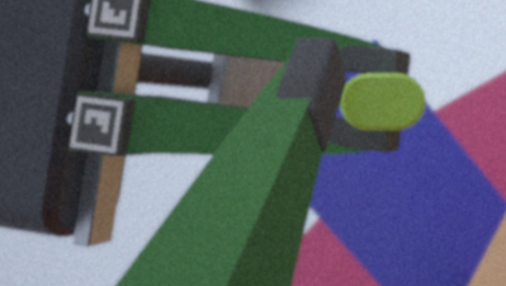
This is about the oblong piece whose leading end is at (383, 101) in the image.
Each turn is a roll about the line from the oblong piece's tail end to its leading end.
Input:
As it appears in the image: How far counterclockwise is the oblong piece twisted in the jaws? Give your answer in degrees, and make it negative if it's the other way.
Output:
7
